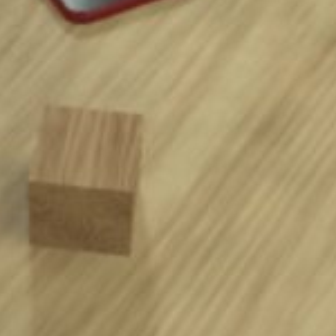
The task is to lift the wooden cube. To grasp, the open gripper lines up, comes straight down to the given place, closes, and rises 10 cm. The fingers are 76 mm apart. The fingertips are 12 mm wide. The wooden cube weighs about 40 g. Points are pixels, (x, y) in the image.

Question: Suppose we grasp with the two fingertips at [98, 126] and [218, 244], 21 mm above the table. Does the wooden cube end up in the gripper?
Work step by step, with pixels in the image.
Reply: Way in: clear.
The fingers overlap it by 20 mm from their tips.
They meet a corner or a slope.
That's too steep for friction to hold.
Answer: No
